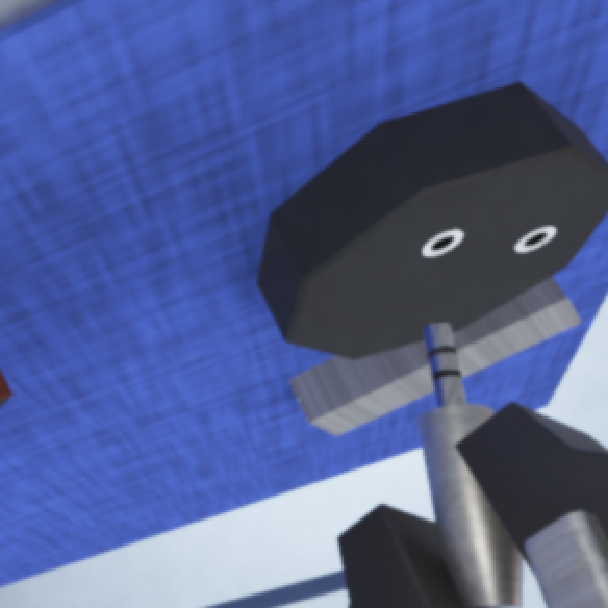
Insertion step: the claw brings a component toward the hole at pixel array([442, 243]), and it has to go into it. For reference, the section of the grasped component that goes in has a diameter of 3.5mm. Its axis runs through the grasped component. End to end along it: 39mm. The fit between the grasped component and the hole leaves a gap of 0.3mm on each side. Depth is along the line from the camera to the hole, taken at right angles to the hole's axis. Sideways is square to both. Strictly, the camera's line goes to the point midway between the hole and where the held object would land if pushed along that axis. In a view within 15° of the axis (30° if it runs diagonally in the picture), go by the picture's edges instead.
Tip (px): (436, 325)
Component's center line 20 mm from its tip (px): (463, 459)
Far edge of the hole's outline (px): (445, 247)
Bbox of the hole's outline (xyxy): [430, 235, 454, 250]
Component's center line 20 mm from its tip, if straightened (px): (511, 451)
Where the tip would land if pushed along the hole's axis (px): (364, 206)
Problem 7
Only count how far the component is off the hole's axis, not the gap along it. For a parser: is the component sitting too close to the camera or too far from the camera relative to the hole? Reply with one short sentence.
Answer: It is too close to the camera.
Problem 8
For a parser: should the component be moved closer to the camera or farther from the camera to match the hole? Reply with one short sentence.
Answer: It should be moved farther from the camera.
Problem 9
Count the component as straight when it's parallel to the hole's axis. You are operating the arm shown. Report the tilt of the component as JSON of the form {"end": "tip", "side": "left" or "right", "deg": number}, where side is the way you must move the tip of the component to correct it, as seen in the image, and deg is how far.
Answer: {"end": "tip", "side": "left", "deg": 15}
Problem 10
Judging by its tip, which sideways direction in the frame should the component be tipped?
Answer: Left
